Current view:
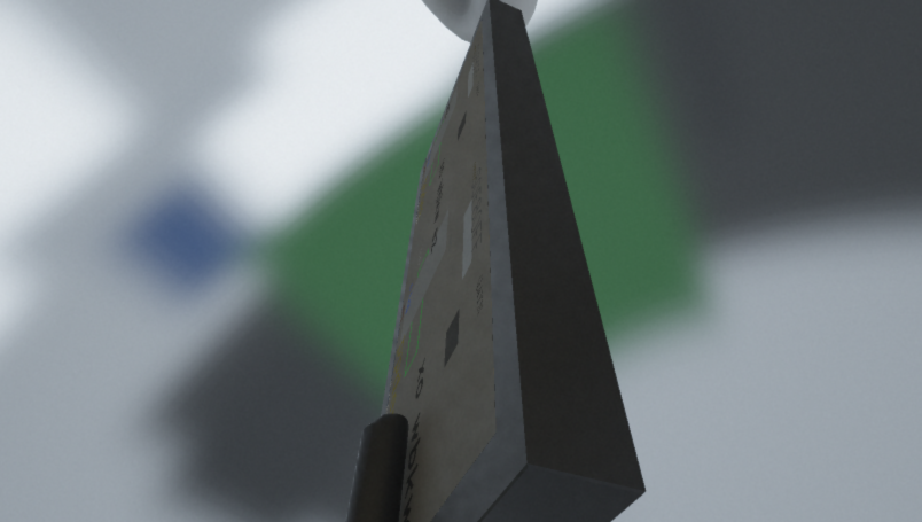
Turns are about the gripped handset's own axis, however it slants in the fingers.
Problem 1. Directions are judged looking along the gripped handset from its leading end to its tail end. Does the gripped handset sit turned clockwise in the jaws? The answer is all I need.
no
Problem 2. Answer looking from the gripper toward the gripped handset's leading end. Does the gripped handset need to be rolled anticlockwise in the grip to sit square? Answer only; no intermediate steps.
yes
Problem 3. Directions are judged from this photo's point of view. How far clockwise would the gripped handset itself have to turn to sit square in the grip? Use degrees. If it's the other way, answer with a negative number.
-22
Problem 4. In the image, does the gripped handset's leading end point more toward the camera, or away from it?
away
